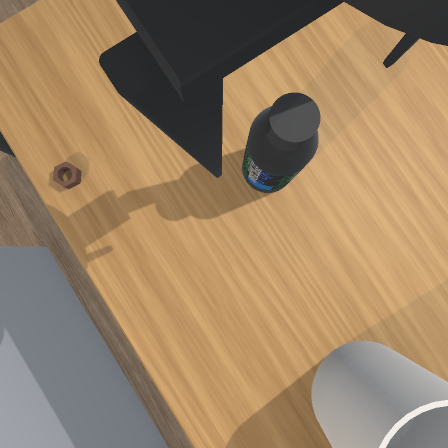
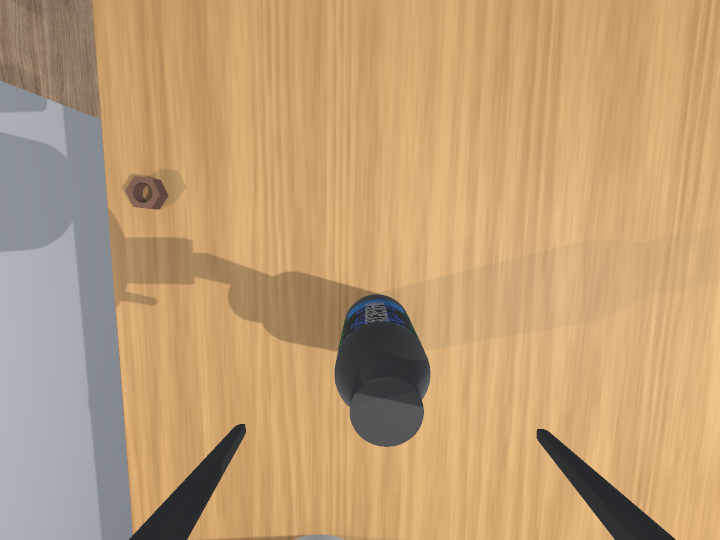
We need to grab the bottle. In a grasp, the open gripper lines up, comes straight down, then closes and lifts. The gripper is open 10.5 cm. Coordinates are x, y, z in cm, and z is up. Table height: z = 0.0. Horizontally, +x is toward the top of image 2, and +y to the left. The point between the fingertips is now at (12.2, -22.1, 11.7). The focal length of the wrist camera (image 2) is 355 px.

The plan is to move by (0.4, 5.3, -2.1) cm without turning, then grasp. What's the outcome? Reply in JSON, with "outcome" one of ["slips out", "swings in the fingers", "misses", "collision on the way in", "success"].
{"outcome": "collision on the way in"}

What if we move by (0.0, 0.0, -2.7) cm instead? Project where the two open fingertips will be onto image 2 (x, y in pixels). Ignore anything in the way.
(266, 393) and (507, 397)

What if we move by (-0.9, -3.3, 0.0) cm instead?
(335, 451) and (626, 456)

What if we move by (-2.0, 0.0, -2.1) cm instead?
(264, 444) and (509, 448)

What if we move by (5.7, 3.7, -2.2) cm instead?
(167, 266) and (426, 268)

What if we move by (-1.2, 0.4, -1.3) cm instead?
(247, 437) and (508, 441)

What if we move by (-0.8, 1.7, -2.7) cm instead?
(228, 411) and (466, 414)

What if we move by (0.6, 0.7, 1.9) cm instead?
(201, 447) and (544, 453)

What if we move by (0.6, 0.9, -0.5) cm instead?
(225, 405) and (508, 409)
